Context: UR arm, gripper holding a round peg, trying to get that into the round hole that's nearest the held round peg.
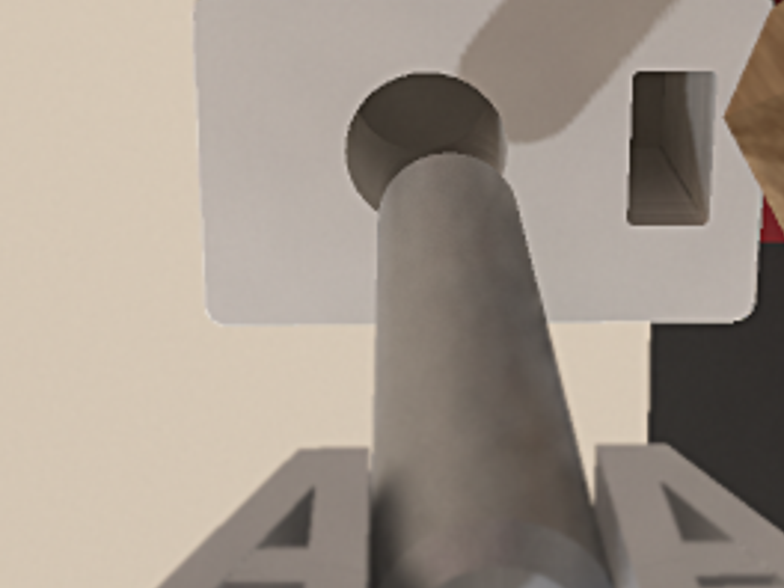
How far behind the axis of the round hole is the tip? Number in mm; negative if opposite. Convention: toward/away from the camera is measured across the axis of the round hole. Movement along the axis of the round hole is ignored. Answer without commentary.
3.2
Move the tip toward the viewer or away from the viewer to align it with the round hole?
Toward
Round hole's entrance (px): (426, 151)
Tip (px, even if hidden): (447, 214)
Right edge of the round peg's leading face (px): (499, 209)
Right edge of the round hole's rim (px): (507, 143)
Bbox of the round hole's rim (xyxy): [345, 73, 506, 226]
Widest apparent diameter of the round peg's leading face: 103 px
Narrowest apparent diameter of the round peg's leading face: 97 px
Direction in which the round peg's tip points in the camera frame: [-0.03, -0.28, 0.96]
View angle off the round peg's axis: 20°
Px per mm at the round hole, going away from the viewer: 7.9
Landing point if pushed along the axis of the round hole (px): (443, 174)
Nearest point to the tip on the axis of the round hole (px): (429, 189)
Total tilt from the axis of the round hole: 0°
